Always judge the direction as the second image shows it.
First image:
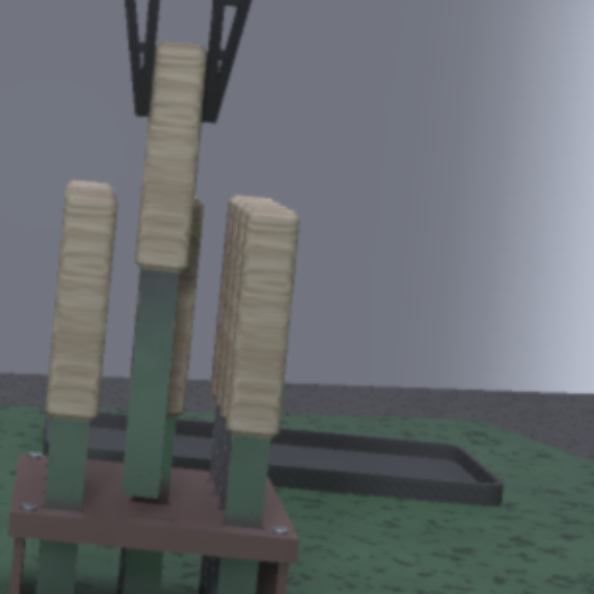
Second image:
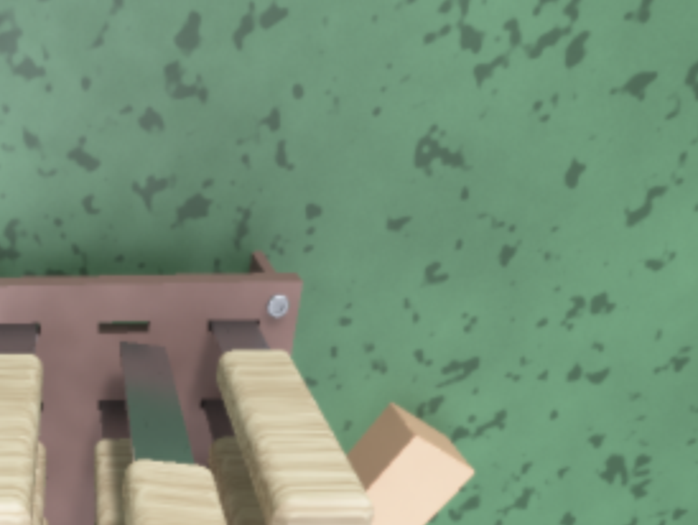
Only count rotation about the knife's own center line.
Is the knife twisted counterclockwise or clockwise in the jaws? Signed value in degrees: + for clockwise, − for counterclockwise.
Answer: +8
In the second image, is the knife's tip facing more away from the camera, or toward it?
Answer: Away
